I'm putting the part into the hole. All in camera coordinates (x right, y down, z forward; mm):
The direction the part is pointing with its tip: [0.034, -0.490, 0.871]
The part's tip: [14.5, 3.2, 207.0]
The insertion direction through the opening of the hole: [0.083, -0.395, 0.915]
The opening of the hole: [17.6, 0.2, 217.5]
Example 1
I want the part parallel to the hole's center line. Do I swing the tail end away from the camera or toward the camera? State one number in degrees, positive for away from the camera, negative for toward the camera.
-6
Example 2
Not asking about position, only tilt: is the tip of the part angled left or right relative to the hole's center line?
Left
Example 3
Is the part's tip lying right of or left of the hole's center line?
Left
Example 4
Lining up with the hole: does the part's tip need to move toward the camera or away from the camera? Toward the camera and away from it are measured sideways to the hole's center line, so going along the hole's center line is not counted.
Away
